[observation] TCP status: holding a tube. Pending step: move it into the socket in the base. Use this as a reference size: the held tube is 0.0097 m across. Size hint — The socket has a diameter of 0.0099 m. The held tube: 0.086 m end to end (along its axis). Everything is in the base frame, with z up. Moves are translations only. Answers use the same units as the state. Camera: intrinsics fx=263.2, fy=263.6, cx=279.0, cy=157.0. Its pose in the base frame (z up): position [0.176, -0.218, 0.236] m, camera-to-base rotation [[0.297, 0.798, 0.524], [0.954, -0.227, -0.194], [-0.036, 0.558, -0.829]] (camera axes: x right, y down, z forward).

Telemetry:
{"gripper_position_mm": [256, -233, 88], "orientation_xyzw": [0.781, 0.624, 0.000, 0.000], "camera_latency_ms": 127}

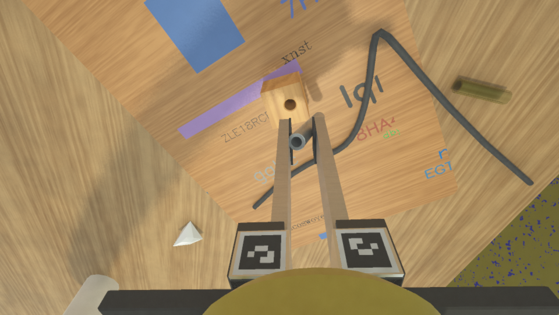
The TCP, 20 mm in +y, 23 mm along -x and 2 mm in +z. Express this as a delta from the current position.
[-23, 20, 2]
